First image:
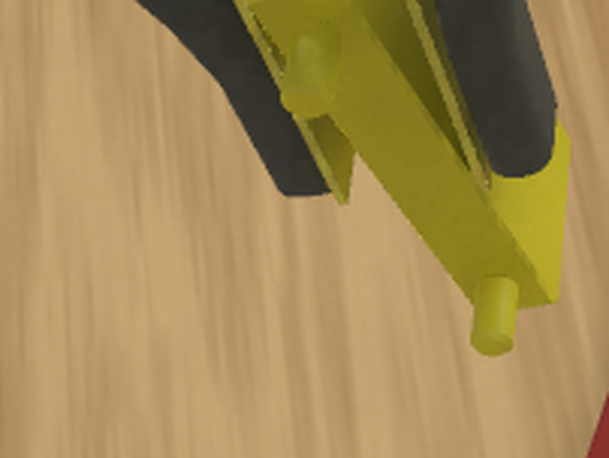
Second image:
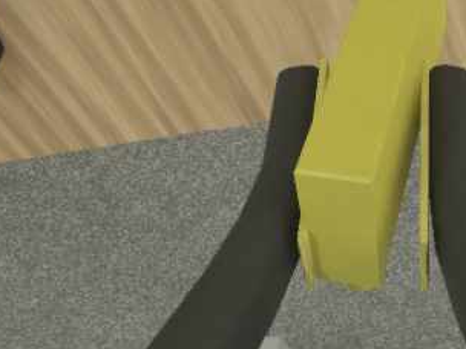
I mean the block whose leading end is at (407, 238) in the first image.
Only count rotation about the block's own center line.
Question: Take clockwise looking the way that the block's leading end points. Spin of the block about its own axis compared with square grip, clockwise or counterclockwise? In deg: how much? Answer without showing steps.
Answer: 10.1 degrees clockwise

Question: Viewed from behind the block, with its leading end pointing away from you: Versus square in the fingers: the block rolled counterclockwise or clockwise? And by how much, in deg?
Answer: 10.1 degrees clockwise

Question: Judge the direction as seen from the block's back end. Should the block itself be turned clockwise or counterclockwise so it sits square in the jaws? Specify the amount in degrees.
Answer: 10.1 degrees counterclockwise

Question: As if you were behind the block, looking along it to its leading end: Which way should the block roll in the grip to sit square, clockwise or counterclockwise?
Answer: counterclockwise
